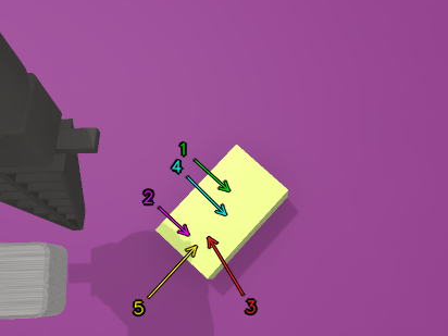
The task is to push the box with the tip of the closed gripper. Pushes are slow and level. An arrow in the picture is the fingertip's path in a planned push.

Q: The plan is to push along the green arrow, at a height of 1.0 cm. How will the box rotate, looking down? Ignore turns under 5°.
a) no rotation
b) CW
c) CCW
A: b
